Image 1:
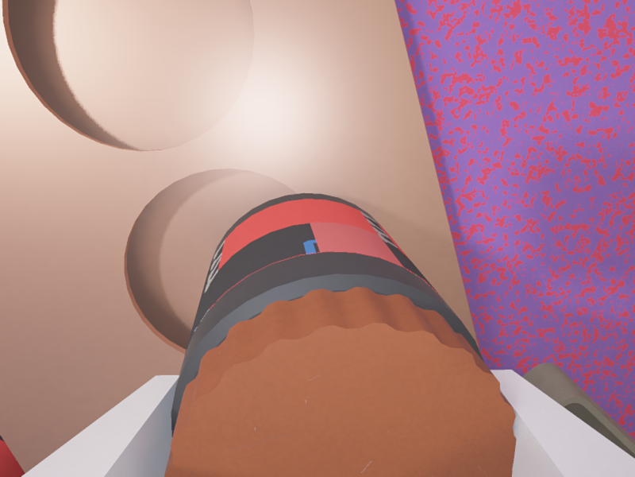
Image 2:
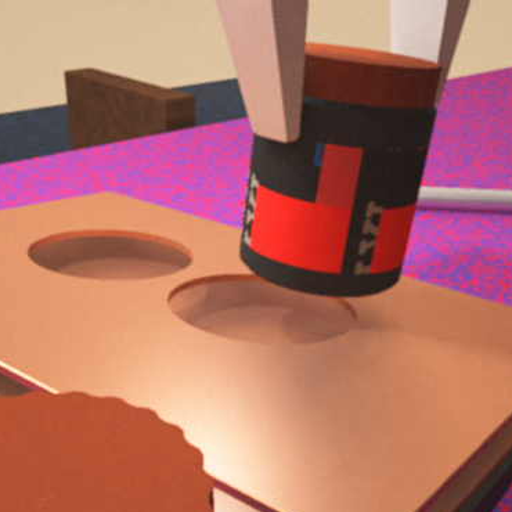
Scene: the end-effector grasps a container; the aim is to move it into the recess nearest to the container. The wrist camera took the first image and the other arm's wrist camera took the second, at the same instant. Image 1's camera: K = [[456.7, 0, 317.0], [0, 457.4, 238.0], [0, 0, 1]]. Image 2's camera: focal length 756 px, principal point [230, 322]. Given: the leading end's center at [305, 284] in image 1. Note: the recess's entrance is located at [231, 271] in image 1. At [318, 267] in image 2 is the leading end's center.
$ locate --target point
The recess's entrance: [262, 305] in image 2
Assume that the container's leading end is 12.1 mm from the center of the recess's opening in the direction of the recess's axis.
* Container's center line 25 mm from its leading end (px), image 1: [314, 323]
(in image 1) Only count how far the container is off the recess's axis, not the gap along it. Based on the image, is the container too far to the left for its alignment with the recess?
No
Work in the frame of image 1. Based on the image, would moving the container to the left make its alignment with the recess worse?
No
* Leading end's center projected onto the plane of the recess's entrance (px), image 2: [314, 297]
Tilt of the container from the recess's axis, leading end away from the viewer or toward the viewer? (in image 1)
Toward
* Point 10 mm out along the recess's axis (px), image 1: [229, 282]
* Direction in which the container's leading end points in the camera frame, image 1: [-0.12, -0.32, 0.94]
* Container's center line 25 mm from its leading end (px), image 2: [329, 202]
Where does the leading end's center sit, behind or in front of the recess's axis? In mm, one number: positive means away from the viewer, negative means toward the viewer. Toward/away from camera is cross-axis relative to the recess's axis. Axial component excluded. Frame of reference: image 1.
1
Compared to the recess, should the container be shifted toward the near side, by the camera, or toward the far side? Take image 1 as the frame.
Toward the near side, 1 mm.
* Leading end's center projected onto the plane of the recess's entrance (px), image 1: [302, 271]
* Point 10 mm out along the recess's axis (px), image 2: [264, 279]
